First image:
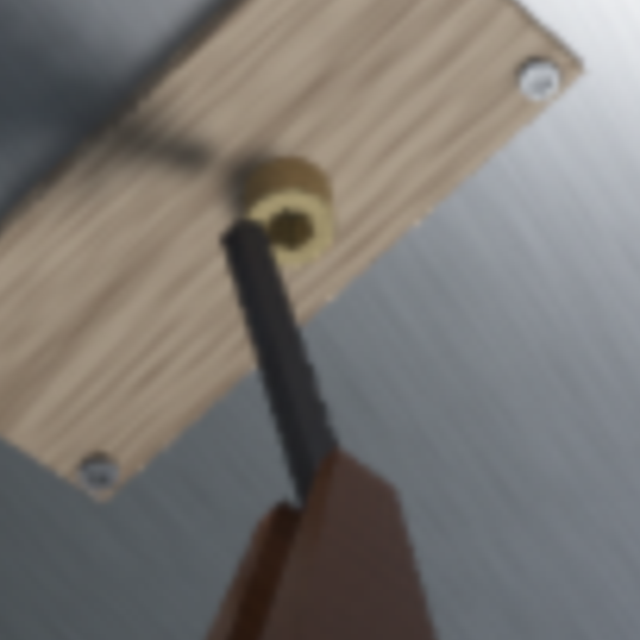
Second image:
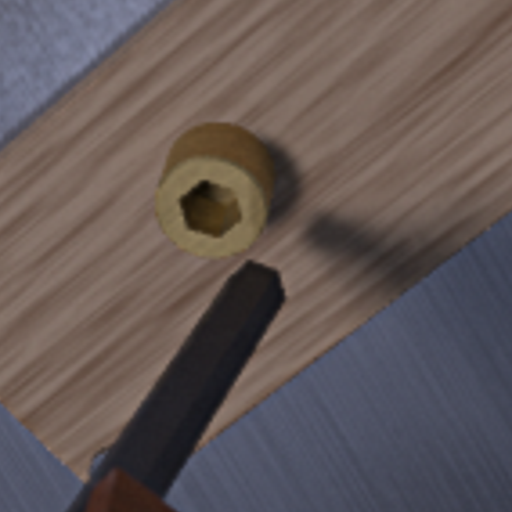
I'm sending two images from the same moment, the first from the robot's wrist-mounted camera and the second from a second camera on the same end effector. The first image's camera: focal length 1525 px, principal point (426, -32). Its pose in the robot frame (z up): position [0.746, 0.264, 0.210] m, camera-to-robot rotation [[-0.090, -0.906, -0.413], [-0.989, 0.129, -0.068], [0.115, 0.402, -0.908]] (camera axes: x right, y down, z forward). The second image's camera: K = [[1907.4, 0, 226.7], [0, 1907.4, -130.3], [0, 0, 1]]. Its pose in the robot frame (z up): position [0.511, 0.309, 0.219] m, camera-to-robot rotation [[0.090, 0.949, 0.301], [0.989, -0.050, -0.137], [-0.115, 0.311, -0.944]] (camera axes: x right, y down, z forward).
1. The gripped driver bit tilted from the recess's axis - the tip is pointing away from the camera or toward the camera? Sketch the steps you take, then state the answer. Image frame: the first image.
If it were straight, the gripped driver bit would be seen about 34° from end-on
It's seen about 39° from end-on
Its rear end leans 39 - 34 = 5° away from the camera, so its tip points toward the camera
Final answer: Toward
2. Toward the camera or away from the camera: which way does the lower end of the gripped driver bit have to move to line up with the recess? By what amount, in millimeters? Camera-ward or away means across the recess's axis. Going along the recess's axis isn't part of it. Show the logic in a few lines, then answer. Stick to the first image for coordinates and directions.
The first image: tip at (243, 236), recess at (289, 229)
The second image: tip at (258, 286), recess at (210, 209)
Let g be the gap along the axis, d the offset away from the first image's camera, and s the offset to the right in the first image
s ≈ -6.7 mm
In the first image it looks 0.4 mm out along the axis: 0.55 g + 0.83 d + 0.02 s = 0.4
In the second image it looks 7.1 mm out along the axis: 0.49 g - 0.85 d + 0.19 s = 7.1
Solving: g = 8.5 mm, d = -5.0 mm
Final answer: 5.0 mm away
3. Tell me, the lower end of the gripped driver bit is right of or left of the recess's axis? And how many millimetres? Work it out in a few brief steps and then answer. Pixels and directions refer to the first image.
Tip at (243, 236), recess at (289, 229)
Gap along the axis ≈ 8.5 mm
Pushed straight in, it lands at (243, 203)
Its miss has a component of 45.5 px left
Scale that way ≈ 6.77 px/mm
Offset = 45.5 / 6.77 = 6.7 mm
Final answer: 6.7 mm left
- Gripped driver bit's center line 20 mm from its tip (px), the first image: (273, 328)
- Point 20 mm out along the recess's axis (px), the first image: (294, 310)
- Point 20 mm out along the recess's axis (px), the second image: (188, 296)
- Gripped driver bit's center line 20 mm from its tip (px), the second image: (206, 366)
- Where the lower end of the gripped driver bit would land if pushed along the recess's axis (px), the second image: (265, 249)
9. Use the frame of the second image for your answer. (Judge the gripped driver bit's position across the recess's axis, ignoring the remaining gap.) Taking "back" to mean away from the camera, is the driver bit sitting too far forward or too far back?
too far back
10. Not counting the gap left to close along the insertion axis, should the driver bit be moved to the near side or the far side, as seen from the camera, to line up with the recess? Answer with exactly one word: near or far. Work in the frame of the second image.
near
